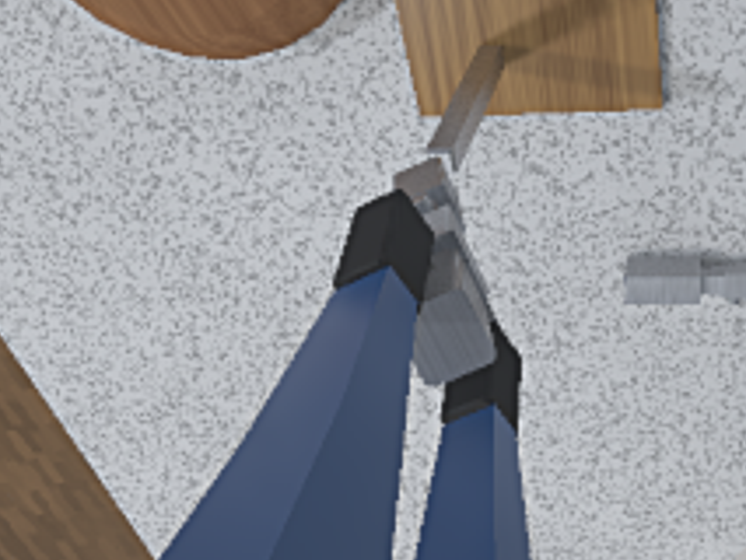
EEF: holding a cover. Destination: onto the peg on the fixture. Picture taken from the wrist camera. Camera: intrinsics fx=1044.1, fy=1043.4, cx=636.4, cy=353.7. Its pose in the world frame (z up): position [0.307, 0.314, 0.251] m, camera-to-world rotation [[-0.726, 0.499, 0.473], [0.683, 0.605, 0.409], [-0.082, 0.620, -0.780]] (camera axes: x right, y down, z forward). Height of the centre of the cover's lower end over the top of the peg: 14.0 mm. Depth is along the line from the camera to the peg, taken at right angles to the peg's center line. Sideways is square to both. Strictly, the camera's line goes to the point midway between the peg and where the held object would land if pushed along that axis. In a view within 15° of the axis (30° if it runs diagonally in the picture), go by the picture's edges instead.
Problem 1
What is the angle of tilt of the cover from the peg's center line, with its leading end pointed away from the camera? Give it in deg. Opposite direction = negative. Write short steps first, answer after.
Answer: Leading end at x=426, y=187
50 mm back along its center line: x=435, y=261
If it were straight, that would be at x=361, y=321
The difference has a component of 73.7 px towards the camera
At about 4.28 px/mm, that's 73.7 / 4.28 = 17.2 mm
Its tail end leans asin(17.2 / 50) = 20° that way, so its leading end points away from the camera
Answer: +20
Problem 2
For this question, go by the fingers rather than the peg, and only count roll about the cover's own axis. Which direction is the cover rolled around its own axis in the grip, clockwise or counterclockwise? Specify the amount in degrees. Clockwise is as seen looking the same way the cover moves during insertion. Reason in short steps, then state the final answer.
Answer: Across its leading end, its midline runs from x=402, y=197 to x=449, y=177
Square in the fingers, that would run from x=404, y=200 to x=447, y=174
So it's rolled about 8° clockwise
Answer: clockwise, 8°
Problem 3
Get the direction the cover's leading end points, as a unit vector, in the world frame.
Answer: [0.37, -0.03, -0.93]
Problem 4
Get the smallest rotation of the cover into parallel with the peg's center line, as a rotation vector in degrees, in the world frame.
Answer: [2, 22, 0]
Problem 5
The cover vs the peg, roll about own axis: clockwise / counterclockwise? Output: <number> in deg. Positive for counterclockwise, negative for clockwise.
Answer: +15
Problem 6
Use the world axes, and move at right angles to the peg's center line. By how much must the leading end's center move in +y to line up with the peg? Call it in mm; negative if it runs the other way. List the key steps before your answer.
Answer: Move right ≈ 0.6 mm, along [-0.31, 0.95, 0.00]
Move away from the camera ≈ 1.2 mm, along [0.95, 0.31, 0.00]
y: 0.6 × 0.95 + 1.2 × 0.31 = 0.9 mm
Answer: +0.9
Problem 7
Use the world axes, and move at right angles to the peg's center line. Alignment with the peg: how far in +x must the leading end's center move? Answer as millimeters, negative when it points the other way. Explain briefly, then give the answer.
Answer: Move right ≈ 0.6 mm, along [-0.31, 0.95, 0.00]
Move away from the camera ≈ 1.2 mm, along [0.95, 0.31, 0.00]
x: 0.6 × -0.31 + 1.2 × 0.95 = 1.0 mm
Answer: +1.0
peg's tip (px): x=441, y=162
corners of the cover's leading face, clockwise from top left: x=391, y=174, x=438, y=154, x=460, y=199, x=413, y=219
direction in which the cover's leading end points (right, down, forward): [-0.21, -0.41, 0.89]
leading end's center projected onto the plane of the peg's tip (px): x=440, y=157
